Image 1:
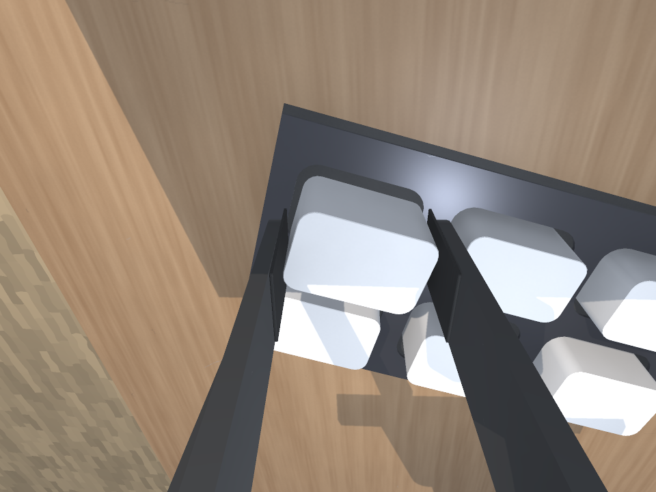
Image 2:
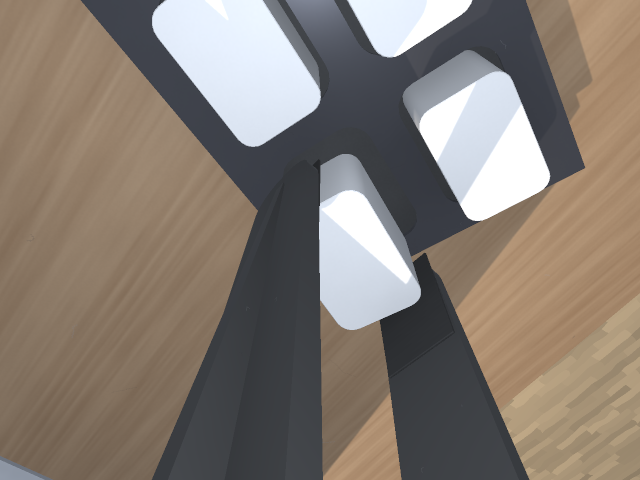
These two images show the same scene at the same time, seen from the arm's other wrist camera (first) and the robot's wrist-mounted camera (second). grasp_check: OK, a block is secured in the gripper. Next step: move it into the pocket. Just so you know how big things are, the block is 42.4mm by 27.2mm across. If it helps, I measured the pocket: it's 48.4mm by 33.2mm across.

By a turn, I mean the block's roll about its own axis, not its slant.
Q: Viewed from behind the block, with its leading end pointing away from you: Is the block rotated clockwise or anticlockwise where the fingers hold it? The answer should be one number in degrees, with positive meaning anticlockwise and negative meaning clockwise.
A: -16.4

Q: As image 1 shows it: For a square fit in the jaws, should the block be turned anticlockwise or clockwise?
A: Anticlockwise

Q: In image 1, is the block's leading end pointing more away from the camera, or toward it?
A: Away

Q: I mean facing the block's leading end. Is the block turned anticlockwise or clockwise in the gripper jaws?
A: Anticlockwise

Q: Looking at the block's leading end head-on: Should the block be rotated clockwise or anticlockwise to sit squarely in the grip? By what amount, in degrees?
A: 16.4° clockwise
